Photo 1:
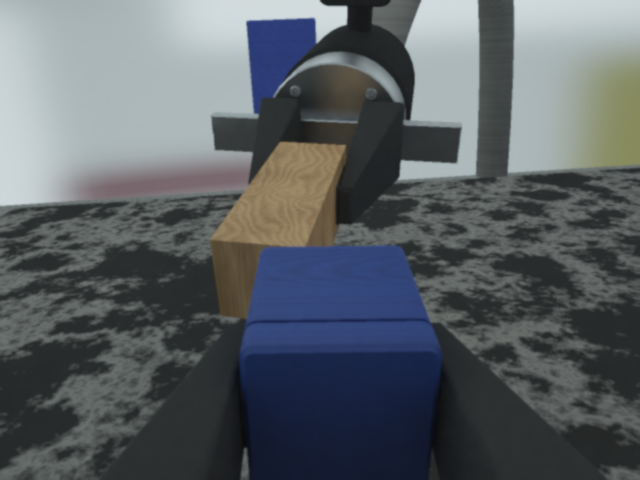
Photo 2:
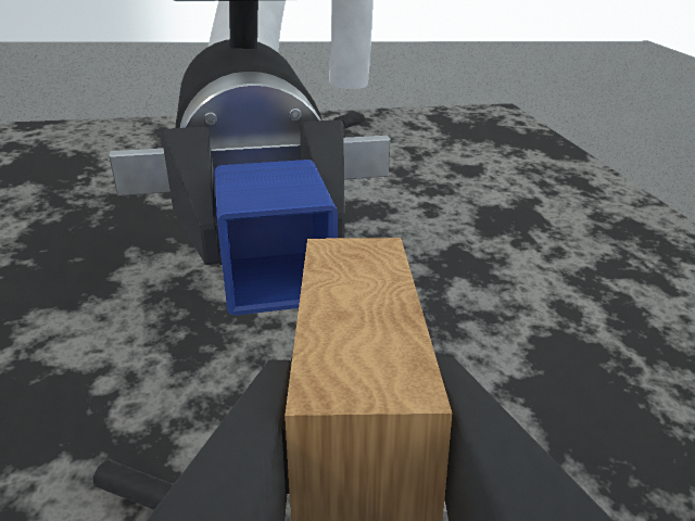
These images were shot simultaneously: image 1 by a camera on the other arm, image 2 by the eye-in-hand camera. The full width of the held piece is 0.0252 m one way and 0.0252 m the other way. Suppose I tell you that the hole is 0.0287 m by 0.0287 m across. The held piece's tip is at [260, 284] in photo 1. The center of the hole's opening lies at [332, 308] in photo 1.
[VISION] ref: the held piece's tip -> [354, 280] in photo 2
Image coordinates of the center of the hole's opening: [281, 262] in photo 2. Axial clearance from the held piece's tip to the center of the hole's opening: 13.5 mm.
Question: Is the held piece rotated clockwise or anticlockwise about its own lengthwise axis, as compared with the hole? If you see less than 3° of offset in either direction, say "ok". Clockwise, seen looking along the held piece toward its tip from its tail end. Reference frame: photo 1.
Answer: ok

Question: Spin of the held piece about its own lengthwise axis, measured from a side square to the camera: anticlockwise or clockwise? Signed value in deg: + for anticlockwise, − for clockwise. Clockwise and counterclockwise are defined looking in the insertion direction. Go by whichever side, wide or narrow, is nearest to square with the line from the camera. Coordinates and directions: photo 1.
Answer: -25

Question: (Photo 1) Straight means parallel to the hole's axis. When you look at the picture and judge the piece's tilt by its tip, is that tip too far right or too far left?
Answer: The tip is too far left.

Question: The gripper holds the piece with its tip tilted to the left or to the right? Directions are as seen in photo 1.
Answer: The tip is tilted to the left.

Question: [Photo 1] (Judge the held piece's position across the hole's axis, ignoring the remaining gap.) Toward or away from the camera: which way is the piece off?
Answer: Away from the camera

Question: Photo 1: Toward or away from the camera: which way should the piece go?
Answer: Toward the camera

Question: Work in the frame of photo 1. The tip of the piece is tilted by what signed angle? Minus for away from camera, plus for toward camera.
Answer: -8°

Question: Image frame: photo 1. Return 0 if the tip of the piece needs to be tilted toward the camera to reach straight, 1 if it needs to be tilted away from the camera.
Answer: 0

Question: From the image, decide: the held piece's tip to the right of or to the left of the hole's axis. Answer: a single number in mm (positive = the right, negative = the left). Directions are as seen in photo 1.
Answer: -18.7

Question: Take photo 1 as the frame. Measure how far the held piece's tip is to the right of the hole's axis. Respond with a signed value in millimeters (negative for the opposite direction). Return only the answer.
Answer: -18.7
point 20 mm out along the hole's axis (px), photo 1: [329, 271]
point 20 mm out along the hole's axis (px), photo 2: [290, 299]
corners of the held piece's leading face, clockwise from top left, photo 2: [307, 238], [400, 237], [397, 319], [310, 320]
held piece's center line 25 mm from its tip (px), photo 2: [357, 325]
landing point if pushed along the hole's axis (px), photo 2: [343, 257]
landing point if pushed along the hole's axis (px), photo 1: [255, 310]

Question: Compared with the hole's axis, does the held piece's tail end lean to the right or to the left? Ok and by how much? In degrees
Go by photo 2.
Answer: 9° left

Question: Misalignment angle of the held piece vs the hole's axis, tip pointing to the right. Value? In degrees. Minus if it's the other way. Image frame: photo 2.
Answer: 9

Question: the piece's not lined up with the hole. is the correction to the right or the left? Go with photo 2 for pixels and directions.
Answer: to the left
